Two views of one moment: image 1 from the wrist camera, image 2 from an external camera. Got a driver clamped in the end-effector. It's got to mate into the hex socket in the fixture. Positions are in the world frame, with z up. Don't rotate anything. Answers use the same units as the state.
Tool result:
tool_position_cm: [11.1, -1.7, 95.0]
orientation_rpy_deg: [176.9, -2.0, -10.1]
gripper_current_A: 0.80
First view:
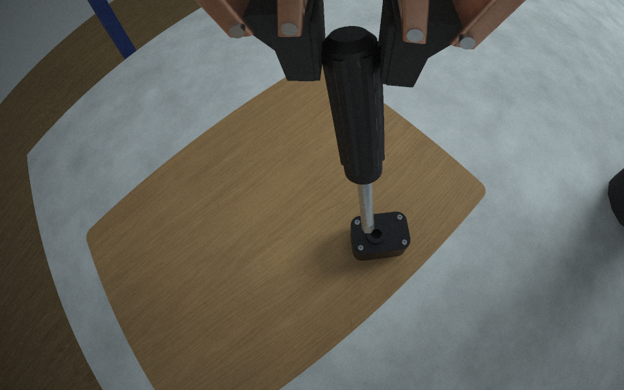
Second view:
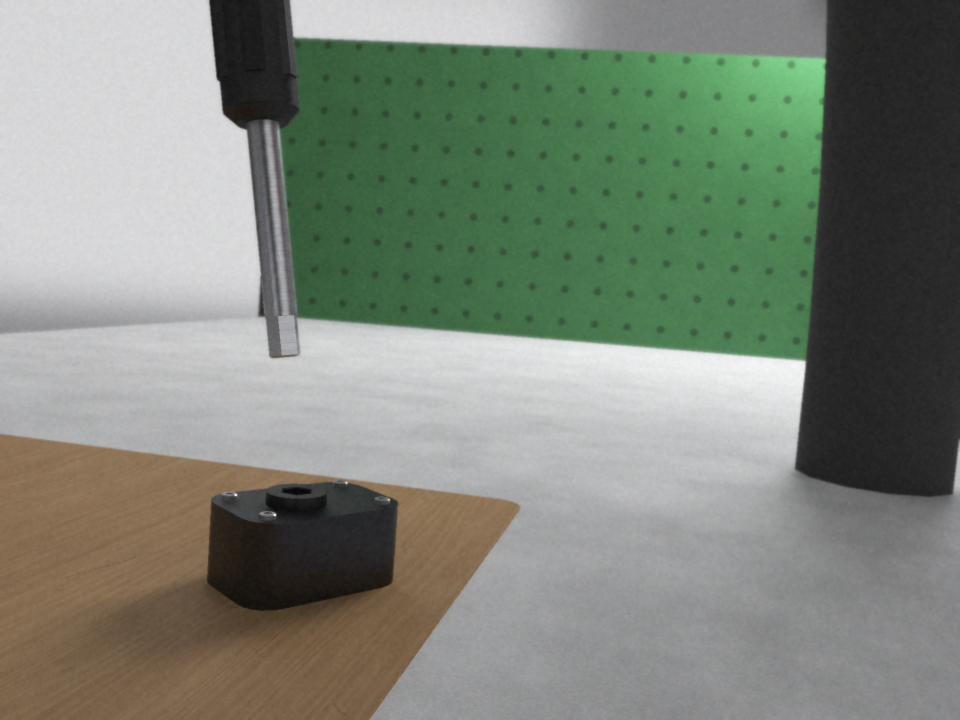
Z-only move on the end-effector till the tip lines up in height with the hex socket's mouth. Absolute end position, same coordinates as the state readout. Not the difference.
[11.1, -1.7, 91.4]
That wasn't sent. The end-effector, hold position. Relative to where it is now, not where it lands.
[0.0, 0.0, 0.0]
